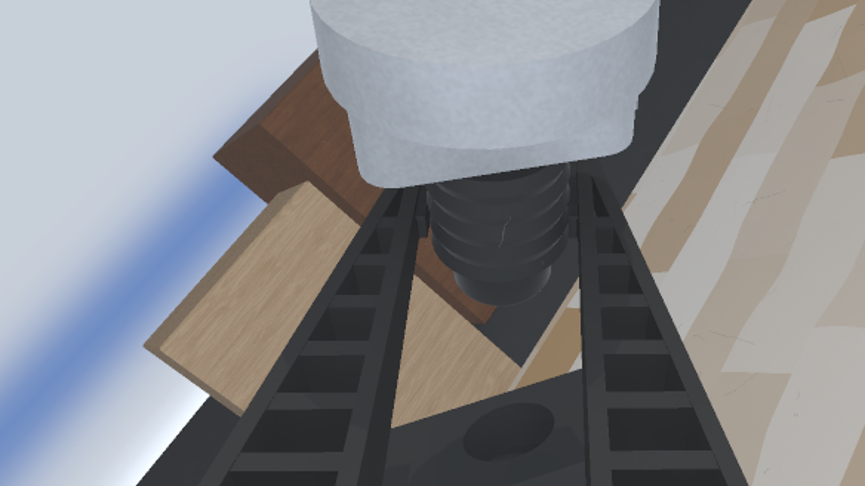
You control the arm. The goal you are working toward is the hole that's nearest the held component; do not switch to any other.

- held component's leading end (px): (502, 270)
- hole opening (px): (508, 430)
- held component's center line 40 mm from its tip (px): (490, 47)
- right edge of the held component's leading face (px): (547, 262)
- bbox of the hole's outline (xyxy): [462, 402, 554, 461]
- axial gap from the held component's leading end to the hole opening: 26.8 mm
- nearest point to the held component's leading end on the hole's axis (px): (465, 284)
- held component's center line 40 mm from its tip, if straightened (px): (432, 15)
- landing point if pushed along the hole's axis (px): (542, 416)

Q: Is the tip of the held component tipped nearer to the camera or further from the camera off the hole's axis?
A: further

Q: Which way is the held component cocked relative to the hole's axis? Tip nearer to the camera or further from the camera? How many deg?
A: further, 25°

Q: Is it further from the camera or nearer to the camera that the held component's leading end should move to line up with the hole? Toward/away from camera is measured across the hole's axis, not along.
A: nearer

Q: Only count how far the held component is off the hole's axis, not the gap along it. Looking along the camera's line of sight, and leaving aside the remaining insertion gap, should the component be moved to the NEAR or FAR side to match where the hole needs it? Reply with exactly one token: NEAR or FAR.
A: NEAR

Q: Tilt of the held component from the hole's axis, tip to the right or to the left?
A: left

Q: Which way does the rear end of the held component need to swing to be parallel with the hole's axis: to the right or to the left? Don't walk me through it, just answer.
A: left
